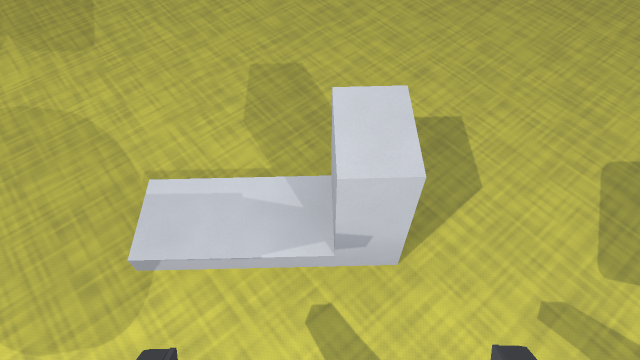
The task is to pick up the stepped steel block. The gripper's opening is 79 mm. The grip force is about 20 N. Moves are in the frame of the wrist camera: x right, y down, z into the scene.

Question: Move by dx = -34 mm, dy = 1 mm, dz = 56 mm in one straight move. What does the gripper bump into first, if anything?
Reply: Nothing
